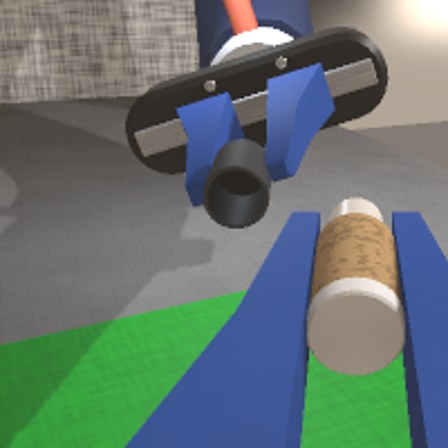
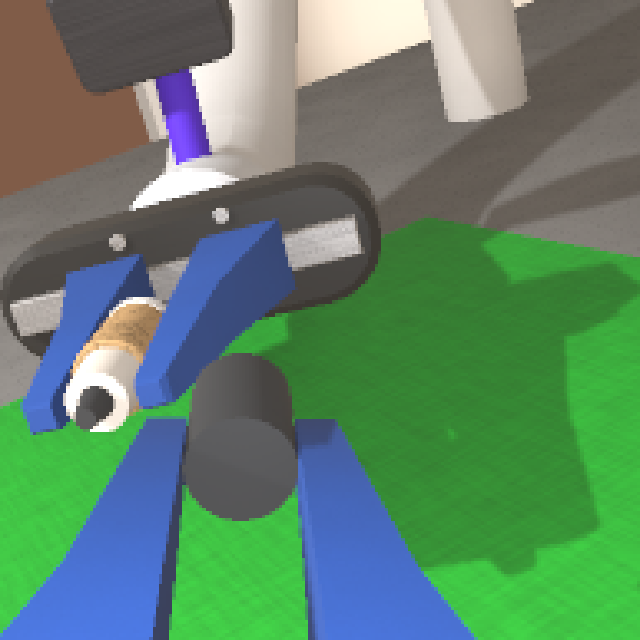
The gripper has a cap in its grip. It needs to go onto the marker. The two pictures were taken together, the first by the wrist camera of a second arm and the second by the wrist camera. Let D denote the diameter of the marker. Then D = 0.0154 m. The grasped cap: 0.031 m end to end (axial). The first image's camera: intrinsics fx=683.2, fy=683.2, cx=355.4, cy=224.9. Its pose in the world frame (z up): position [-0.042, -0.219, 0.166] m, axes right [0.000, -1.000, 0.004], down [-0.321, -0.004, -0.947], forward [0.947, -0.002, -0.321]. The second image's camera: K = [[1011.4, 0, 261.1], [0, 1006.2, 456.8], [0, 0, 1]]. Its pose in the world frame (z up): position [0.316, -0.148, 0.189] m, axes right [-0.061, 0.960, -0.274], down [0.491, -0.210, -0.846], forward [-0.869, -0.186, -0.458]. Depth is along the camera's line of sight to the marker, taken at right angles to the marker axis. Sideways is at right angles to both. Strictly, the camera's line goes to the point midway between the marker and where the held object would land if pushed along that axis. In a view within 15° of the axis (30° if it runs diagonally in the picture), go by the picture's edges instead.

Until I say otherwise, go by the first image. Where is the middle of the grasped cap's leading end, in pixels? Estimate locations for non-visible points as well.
[235, 198]

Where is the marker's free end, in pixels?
[355, 207]

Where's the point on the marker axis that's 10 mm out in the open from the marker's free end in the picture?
[355, 194]

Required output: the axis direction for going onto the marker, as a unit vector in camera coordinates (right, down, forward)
[0.00, 0.42, -0.91]

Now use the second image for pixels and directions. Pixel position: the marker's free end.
[85, 419]

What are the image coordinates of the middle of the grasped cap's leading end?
[241, 398]

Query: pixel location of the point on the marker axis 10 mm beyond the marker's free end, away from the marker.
[72, 438]

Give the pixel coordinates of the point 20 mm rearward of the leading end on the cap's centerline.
[241, 442]

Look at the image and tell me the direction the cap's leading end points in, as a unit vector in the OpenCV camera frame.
[-0.01, -0.43, 0.90]

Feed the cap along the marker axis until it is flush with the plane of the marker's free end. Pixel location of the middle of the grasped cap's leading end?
[246, 384]

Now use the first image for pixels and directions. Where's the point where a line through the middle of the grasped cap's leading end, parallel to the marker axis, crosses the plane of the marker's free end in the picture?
[231, 209]

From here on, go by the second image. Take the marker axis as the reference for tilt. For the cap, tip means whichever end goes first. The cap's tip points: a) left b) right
a

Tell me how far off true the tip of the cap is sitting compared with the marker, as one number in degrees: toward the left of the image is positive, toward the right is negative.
6.1°

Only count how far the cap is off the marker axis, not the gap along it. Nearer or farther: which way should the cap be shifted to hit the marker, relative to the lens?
Farther

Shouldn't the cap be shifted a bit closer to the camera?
No
